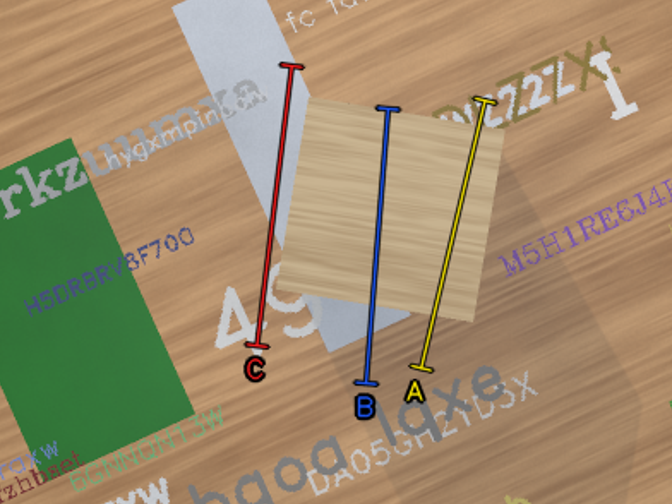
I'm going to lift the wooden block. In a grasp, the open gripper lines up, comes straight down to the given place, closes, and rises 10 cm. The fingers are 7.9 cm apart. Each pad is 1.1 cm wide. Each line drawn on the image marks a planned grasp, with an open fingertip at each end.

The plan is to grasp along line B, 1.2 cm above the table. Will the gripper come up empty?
No
